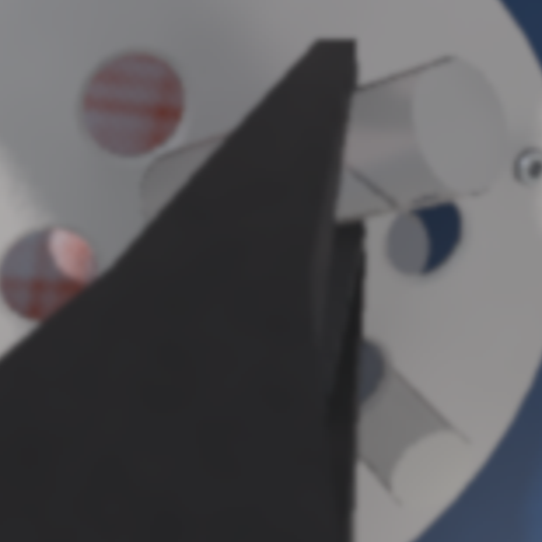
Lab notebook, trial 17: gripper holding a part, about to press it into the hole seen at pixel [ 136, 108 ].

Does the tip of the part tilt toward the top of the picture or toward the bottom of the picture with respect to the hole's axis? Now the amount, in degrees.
Down, 25°

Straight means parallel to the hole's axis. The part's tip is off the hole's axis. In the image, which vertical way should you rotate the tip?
Up

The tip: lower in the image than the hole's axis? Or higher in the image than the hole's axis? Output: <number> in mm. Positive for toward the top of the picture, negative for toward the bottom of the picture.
-11

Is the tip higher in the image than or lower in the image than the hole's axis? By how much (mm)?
Lower, 11 mm

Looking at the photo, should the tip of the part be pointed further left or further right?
It should be pointed further right.
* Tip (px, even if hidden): [182, 202]
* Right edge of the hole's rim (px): [187, 97]
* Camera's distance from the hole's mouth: 14.8 cm
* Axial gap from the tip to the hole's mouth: 10 mm
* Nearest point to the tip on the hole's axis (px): [157, 132]
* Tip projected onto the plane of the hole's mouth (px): [160, 175]
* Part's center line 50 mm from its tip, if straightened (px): [349, 403]
